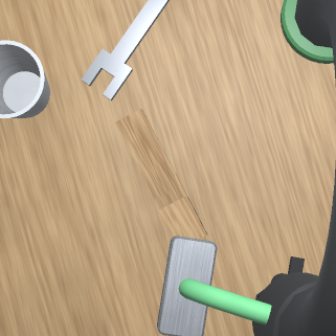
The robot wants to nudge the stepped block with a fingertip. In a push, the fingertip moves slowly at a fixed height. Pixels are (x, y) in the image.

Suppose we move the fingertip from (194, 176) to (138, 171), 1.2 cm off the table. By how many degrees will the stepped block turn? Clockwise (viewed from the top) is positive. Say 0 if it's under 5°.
-29

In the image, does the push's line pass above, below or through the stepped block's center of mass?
Above it

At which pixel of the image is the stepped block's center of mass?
(169, 195)

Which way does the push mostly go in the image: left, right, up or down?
left
